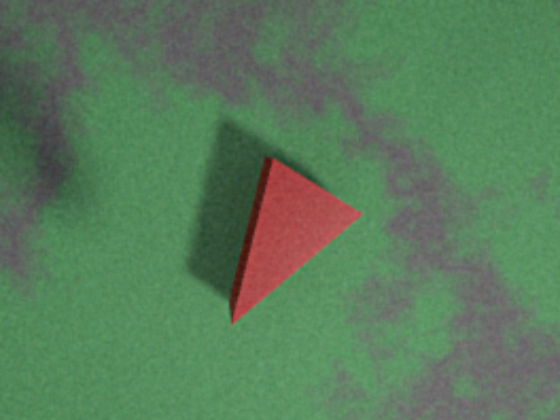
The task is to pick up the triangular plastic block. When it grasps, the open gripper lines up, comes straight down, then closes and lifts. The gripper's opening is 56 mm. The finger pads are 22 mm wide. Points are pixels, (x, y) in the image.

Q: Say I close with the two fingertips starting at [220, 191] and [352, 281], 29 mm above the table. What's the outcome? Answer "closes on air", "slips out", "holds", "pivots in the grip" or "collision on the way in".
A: holds
